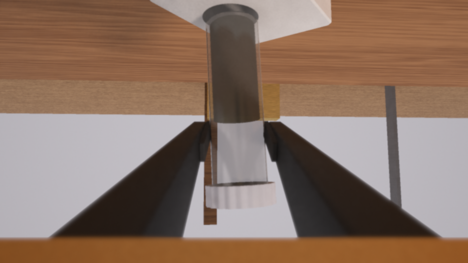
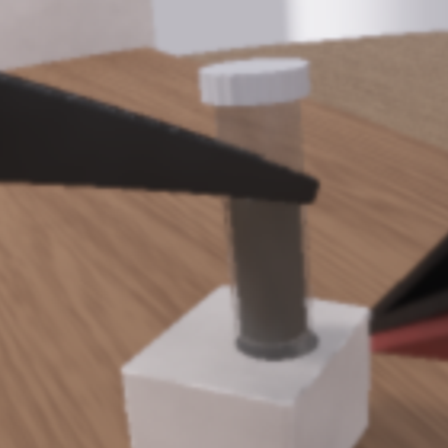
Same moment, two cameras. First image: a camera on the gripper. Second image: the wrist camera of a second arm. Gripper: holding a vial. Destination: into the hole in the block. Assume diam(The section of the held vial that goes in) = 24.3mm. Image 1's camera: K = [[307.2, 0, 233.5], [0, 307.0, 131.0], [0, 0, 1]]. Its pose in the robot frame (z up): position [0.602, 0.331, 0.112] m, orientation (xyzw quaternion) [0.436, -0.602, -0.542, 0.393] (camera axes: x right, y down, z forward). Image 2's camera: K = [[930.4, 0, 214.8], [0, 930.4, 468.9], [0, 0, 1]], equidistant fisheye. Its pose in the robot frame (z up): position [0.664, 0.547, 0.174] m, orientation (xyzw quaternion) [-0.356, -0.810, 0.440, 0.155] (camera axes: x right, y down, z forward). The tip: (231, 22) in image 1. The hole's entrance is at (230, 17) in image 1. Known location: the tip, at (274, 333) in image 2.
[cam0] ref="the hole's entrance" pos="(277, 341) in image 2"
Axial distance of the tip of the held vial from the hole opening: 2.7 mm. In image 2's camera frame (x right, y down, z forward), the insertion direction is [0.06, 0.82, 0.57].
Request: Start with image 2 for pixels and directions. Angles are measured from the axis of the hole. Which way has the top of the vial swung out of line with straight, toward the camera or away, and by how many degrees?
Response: Away from the camera, 2°
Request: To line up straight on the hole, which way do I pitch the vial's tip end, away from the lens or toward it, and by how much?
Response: Away from the lens, 2°
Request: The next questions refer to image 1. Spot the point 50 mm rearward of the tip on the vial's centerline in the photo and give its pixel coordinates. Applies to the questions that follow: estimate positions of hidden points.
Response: (237, 130)
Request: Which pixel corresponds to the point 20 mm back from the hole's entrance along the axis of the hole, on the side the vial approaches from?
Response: (230, 59)
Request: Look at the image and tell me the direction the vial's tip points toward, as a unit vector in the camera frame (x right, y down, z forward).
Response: [-0.05, -0.99, 0.11]
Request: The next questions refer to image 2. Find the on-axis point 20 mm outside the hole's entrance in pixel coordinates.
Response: (274, 281)
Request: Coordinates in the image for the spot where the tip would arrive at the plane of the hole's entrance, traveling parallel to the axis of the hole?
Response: (274, 341)
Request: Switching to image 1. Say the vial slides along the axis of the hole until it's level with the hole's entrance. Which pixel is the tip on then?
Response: (231, 17)
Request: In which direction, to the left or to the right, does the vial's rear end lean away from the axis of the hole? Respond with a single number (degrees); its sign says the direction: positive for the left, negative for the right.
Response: -3
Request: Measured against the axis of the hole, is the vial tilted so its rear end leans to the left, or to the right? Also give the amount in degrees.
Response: Right, 3 degrees
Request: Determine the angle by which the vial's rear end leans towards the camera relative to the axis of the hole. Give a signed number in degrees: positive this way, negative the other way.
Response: 0
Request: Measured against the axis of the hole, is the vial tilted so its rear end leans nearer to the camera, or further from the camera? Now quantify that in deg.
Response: 0 degrees
